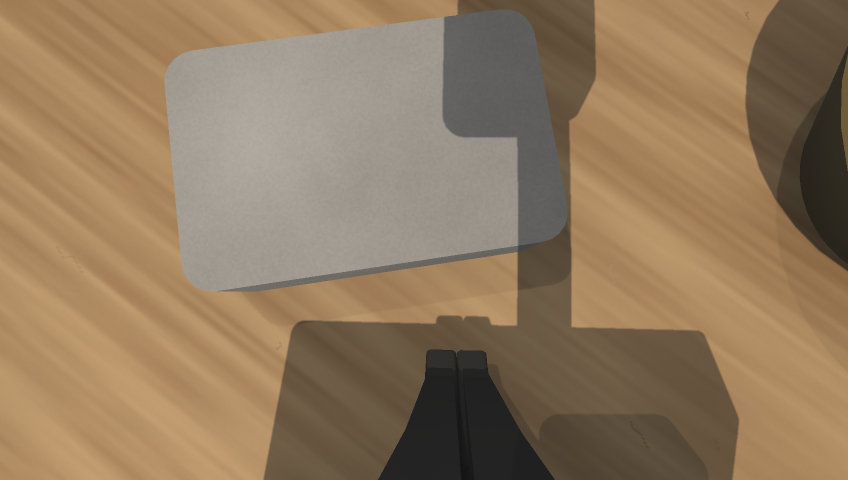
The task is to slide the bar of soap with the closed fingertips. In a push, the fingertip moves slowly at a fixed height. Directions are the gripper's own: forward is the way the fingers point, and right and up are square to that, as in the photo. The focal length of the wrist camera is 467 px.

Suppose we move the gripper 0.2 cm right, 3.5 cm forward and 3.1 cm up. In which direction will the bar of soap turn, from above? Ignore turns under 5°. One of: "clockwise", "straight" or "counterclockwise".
counterclockwise

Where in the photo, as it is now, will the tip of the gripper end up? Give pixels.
[466, 184]
